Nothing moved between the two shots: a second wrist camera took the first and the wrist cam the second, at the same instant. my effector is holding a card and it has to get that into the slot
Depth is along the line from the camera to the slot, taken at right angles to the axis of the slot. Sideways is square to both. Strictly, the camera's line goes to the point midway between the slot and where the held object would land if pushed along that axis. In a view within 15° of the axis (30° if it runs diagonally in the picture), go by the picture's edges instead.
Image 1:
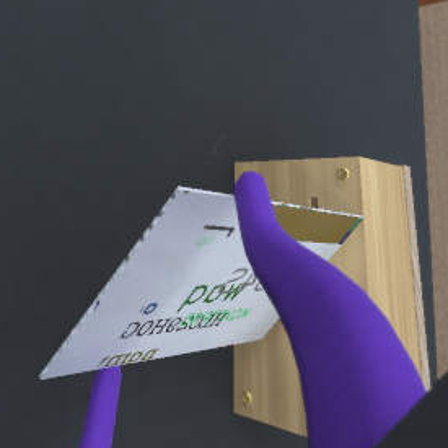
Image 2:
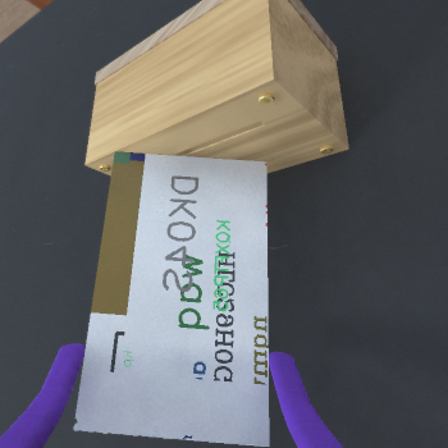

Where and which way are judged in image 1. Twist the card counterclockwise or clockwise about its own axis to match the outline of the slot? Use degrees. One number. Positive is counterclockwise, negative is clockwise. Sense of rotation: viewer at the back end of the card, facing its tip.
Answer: 43

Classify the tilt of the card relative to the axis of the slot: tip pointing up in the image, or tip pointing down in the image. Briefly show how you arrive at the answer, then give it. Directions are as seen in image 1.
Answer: Tip at x=310, y=279
50 mm back along its center line: x=213, y=283
If it were straight, that would be at x=212, y=293
The difference has a component of 9.1 px up in the image
At about 4.35 px/mm, that's 9.1 / 4.35 = 2.1 mm
Its back end leans asin(2.1 / 50) = 2° that way, so its tip points down in the image
Final answer: Down

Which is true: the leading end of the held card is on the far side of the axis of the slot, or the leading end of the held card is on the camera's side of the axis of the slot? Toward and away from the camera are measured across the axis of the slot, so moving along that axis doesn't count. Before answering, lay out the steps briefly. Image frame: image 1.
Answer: Image 1: tip at x=310, y=279, slot at x=316, y=289
Image 2: tip at x=190, y=156, slot at x=193, y=150
Let g be the gap along the axis, d the offset away from image 1's camera, and s the offset downward in image 1
s ≈ -3.0 mm
In image 1 it looks 1.4 mm out along the axis: 0.48 g + 0.88 d + 0.01 s = 1.4
In image 2 it looks 2.4 mm out along the axis: 0.88 g + 0.27 d - 0.38 s = 2.4
Solving: g = 1.1 mm, d = 1.0 mm
Final answer: Far side

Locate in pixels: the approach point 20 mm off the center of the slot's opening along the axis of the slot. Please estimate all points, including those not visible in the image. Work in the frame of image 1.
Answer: x=283, y=294

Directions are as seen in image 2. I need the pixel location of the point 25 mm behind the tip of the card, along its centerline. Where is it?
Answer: x=185, y=224

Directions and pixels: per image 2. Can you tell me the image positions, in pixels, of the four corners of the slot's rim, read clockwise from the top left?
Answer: x=137, y=169, x=259, y=121, x=264, y=125, x=141, y=171

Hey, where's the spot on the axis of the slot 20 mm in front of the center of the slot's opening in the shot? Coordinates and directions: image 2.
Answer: x=191, y=203

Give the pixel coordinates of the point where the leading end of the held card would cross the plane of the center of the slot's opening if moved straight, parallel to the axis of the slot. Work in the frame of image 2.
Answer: x=190, y=154

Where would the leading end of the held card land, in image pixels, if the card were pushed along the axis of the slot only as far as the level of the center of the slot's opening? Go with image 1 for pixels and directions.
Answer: x=311, y=279

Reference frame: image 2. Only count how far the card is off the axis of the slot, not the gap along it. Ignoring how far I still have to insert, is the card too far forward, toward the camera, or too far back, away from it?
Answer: It's too far back.
